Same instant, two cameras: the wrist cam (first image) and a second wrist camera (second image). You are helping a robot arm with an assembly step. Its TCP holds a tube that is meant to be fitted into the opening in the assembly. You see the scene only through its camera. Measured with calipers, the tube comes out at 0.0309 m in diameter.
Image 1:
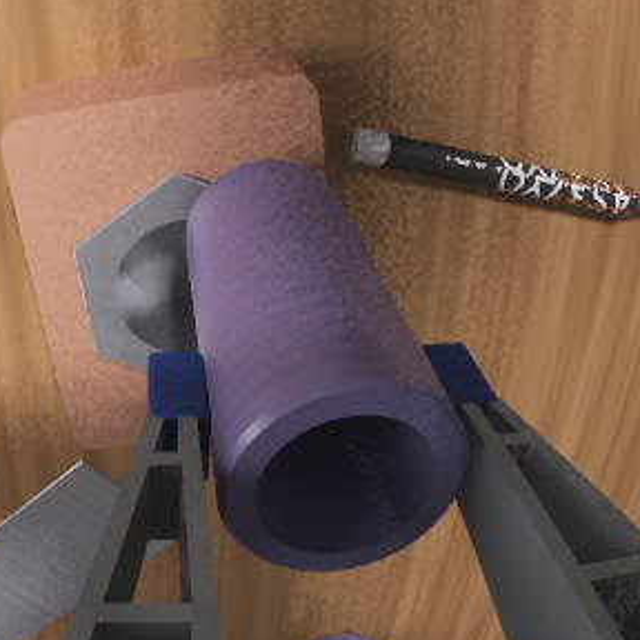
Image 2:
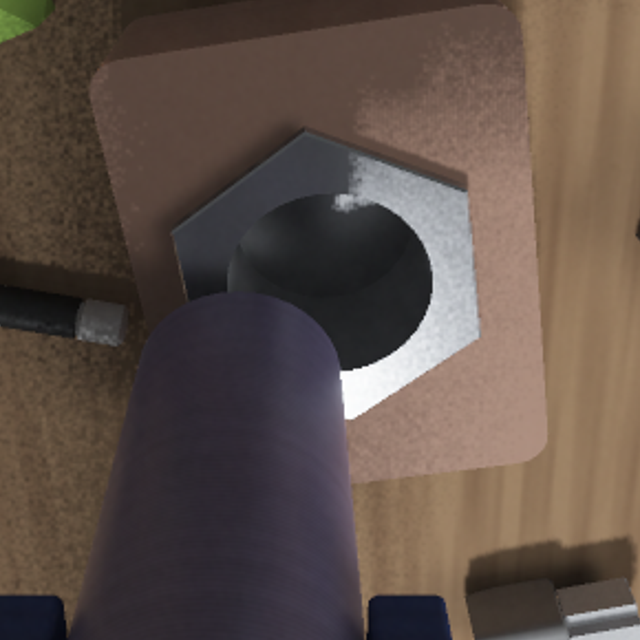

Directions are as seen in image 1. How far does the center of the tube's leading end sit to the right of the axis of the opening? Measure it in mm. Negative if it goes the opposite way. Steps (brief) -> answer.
Tip at (266, 236), opening at (191, 290)
Gap along the axis ≈ 4.2 mm
Pushed straight in, it lands at (263, 226)
Its miss has a component of 83.4 px to the right
Scale that way ≈ 5.05 px/mm
Offset = 83.4 / 5.05 = 16.5 mm
=> 16.5

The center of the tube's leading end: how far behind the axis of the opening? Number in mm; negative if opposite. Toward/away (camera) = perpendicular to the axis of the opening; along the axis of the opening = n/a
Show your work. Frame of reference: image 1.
Image 1: tip at (266, 236), opening at (191, 290)
Image 2: tip at (239, 379), opening at (329, 287)
Let g be the gap along the axis, d the offset away from image 1's camera, and s the offset to the right in image 1
s ≈ 16.5 mm
In image 1 it looks -8.2 mm out along the axis: 0.48 g + 0.87 d - 0.09 s = -8.2
In image 2 it looks 12.7 mm out along the axis: 0.52 g - 0.85 d + 0.12 s = 12.7
Solving: g = 4.2 mm, d = -10.0 mm
=> -10.0
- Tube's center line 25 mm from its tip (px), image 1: (287, 300)
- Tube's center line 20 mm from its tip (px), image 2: (232, 474)
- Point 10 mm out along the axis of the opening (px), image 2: (333, 324)
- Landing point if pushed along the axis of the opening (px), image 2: (240, 362)

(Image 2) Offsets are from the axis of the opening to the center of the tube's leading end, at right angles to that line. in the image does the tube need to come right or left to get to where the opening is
right

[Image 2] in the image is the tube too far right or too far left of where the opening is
too far left
